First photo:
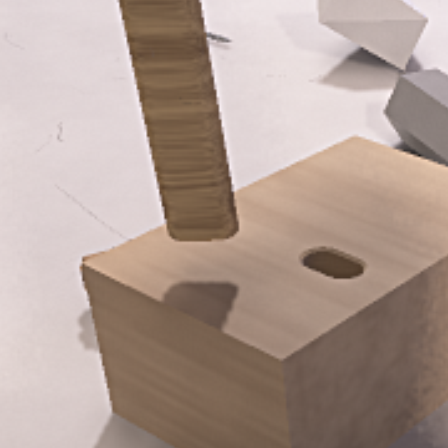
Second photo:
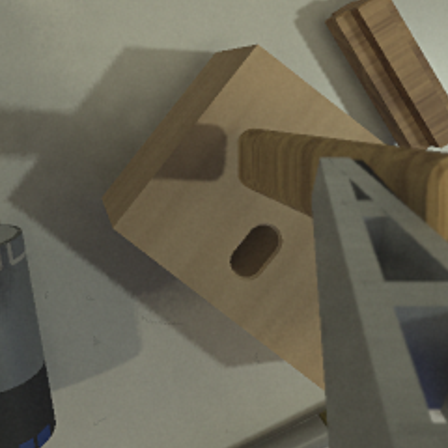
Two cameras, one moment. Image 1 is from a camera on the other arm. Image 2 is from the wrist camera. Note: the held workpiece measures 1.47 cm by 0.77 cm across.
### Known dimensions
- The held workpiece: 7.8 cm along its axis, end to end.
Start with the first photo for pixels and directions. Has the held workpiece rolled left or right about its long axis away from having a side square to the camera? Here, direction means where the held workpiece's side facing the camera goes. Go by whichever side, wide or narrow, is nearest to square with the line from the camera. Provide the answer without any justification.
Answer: left
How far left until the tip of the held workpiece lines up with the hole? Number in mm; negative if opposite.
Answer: -26
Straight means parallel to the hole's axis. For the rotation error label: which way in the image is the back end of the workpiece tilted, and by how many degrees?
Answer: Left, 2°
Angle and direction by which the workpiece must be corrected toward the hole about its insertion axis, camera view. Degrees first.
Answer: 38° clockwise
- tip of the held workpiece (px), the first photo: [204, 233]
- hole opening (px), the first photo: [332, 262]
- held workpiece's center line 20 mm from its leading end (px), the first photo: [188, 147]
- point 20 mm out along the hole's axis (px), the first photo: [326, 181]
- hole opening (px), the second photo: [255, 251]
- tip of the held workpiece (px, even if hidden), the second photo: [252, 158]
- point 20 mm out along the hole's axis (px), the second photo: [284, 277]
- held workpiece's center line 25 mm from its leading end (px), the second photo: [290, 169]
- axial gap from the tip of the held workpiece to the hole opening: 10 mm
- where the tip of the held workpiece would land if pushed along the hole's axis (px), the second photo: [240, 153]
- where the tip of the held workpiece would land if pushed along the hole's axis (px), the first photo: [210, 272]
